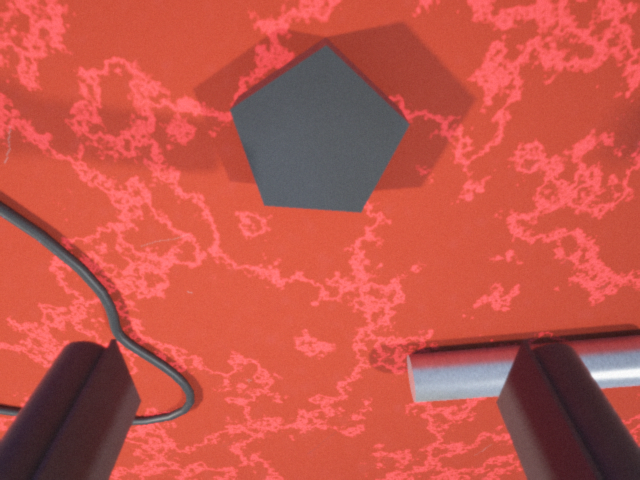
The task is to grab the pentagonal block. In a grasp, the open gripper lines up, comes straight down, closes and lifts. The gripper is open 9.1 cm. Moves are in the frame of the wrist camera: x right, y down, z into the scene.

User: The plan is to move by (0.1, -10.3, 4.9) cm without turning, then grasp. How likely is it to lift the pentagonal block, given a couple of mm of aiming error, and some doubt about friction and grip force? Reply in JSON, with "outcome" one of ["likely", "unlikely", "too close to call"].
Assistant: {"outcome": "unlikely"}
